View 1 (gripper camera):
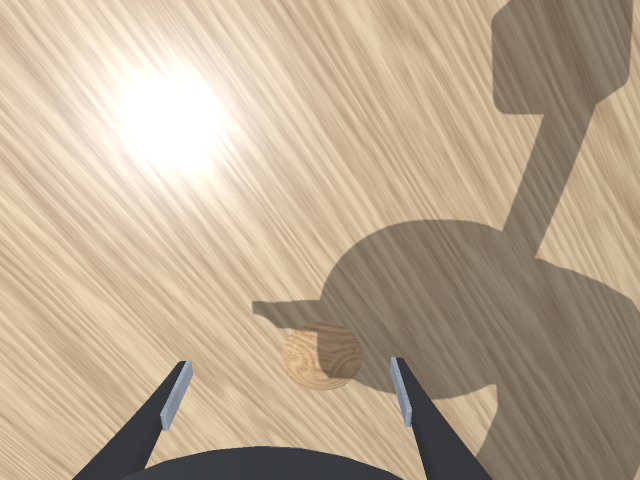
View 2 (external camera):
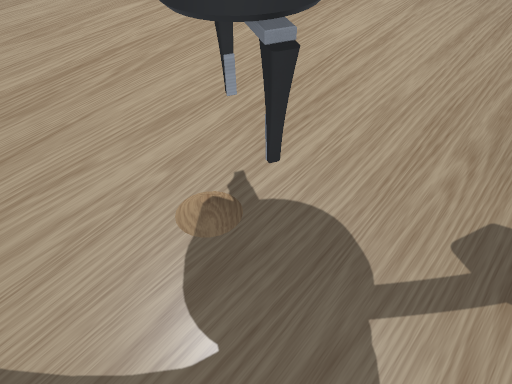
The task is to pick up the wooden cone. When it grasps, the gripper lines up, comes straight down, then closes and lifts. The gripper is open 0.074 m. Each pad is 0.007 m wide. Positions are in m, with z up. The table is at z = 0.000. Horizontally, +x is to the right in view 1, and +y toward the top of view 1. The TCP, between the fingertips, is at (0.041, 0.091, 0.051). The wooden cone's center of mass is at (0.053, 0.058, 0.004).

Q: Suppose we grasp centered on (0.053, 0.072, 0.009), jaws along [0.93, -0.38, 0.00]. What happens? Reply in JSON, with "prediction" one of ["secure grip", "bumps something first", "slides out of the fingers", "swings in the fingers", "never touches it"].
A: {"prediction": "never touches it"}
